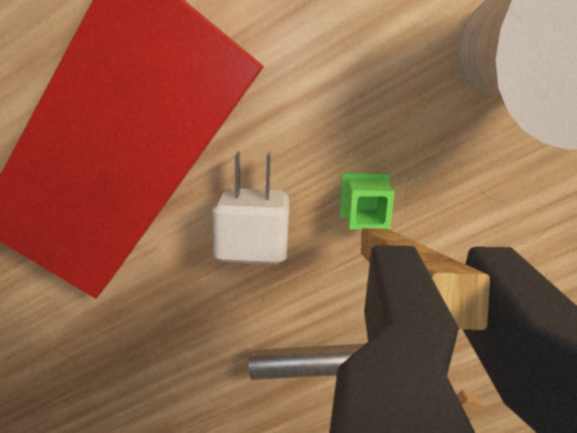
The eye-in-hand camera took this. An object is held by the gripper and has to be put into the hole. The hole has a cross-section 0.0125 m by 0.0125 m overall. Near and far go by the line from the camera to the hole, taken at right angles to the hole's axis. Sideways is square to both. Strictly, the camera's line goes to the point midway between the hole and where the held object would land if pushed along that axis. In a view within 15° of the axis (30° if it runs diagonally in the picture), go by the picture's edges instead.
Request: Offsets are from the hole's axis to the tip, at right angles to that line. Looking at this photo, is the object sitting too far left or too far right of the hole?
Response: It's sitting too far left.
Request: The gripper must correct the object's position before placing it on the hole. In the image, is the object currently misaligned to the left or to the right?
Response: To the left
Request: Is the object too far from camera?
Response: Yes
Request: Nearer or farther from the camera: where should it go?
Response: nearer
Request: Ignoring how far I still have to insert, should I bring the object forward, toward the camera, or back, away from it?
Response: I should bring it forward.
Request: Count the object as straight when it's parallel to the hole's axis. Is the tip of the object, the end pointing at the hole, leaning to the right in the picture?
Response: No
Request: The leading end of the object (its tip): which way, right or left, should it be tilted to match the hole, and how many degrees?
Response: Right, 7°
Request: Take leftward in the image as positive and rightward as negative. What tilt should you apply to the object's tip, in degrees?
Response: -7°
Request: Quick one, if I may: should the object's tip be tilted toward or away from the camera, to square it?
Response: Toward
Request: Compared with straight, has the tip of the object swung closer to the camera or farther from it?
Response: farther
